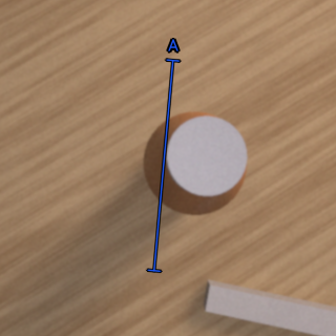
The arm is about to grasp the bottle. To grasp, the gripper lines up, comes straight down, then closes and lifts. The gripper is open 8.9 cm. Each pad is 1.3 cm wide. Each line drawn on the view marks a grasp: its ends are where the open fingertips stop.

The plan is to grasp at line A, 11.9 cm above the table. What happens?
It slips out as the fingers close.
